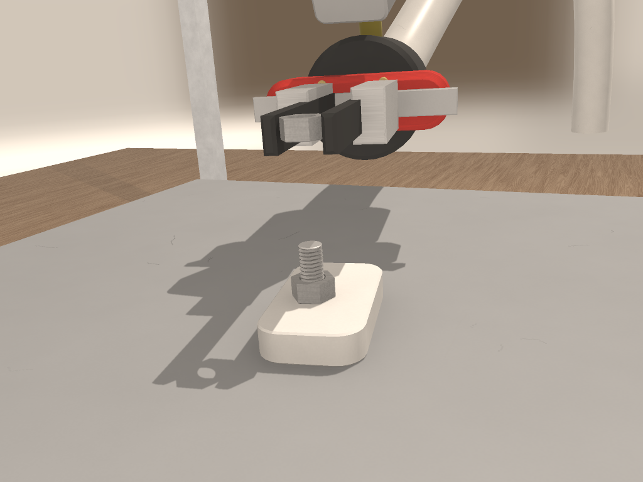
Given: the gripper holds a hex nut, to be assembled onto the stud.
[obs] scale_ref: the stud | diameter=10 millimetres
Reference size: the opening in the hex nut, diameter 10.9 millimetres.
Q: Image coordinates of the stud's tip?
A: x=310, y=244
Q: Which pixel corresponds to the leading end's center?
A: x=303, y=139
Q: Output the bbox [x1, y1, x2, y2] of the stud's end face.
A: [298, 240, 321, 248]
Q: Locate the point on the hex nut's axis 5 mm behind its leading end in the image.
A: x=302, y=125
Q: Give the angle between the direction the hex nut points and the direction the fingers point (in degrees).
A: 90
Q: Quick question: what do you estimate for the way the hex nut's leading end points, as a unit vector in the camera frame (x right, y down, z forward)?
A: [0.06, 0.95, 0.31]
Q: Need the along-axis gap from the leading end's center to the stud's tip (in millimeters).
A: 42.3
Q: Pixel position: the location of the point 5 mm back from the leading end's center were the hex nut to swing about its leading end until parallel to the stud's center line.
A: x=302, y=125
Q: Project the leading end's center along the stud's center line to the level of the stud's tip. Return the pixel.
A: x=310, y=244
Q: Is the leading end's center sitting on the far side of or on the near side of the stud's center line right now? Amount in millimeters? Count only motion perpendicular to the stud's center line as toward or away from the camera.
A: 1.1 mm to the near side
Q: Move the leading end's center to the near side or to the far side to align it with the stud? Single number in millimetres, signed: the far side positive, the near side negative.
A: 1.1
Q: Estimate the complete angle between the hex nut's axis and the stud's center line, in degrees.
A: 0
